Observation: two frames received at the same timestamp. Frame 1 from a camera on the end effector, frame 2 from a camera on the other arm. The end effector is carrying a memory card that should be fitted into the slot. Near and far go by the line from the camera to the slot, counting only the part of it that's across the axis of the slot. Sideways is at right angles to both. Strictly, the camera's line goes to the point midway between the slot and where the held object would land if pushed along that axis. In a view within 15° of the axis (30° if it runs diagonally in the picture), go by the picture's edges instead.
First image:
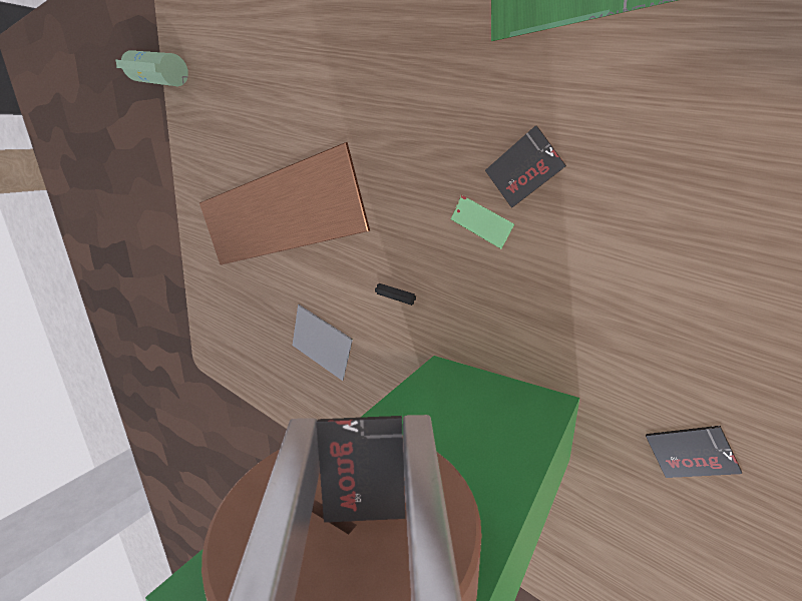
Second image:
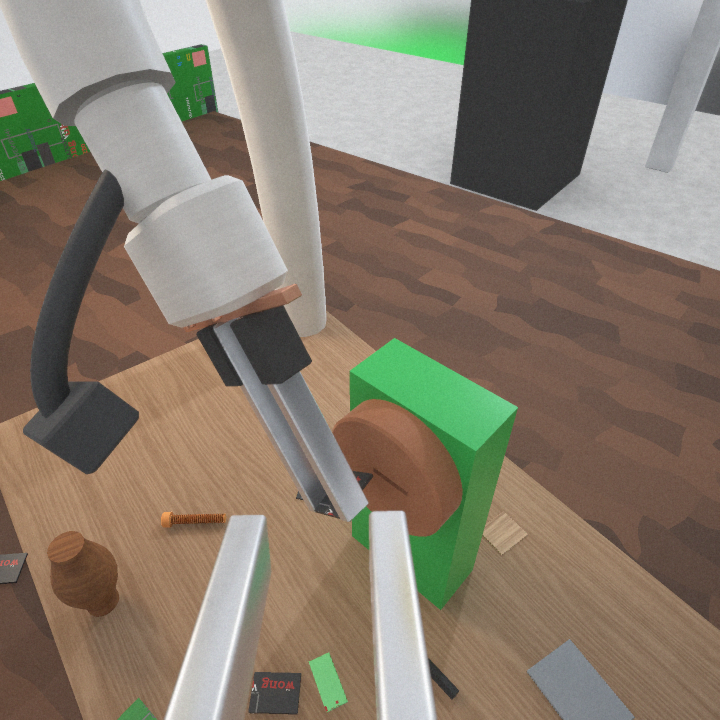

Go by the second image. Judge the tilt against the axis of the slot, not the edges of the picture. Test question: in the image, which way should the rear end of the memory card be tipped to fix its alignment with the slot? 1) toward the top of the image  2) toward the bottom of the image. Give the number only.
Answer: 1

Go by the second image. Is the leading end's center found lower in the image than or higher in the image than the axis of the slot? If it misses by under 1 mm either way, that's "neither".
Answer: higher

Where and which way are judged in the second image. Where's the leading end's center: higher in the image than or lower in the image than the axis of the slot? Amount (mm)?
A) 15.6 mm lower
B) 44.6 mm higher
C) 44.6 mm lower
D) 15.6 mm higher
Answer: D

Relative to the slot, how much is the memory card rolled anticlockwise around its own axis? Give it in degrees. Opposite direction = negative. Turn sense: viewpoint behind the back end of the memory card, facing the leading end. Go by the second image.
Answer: 35.2

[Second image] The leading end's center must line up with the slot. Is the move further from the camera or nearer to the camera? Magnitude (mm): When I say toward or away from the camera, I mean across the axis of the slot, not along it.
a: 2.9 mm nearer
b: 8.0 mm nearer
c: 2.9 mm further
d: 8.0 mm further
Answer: b

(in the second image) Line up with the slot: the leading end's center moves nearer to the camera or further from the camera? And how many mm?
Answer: 8.0 mm nearer
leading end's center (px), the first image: (364, 518)
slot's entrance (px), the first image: (321, 510)
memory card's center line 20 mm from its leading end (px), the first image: (361, 457)
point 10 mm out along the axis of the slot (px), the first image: (319, 486)
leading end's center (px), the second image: (360, 472)
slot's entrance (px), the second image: (390, 481)
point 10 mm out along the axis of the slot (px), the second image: (378, 492)
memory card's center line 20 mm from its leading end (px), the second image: (339, 498)
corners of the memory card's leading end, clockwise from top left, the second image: (347, 469), (372, 473), (373, 475), (348, 472)
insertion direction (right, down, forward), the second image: [0.67, -0.49, 0.56]
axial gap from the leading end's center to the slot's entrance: 6.7 mm
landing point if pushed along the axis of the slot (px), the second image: (367, 466)
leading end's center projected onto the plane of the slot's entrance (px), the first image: (365, 535)

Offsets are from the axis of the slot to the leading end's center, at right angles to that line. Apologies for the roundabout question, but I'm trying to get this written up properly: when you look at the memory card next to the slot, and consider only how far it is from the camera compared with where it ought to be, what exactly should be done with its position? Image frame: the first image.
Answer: Move it farther from the camera

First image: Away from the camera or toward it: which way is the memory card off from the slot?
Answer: toward
